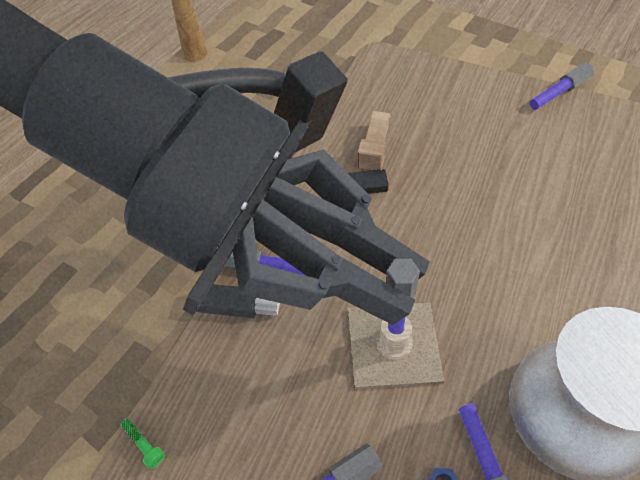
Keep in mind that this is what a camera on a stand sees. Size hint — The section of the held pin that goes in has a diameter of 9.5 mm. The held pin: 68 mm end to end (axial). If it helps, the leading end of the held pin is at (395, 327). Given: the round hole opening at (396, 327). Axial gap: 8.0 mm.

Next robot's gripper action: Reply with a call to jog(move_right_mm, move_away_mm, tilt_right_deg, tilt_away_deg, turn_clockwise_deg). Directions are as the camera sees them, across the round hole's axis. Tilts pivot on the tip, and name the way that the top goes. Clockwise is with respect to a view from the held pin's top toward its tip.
jog(0.4, 4.0, 0, 2, 0)

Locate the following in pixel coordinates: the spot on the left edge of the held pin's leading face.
(387, 325)

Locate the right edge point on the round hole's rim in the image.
(404, 328)

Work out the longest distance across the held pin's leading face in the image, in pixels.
16 px

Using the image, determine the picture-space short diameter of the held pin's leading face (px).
15 px

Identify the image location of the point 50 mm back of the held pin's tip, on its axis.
(401, 287)

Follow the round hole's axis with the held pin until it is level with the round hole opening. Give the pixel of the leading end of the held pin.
(394, 333)
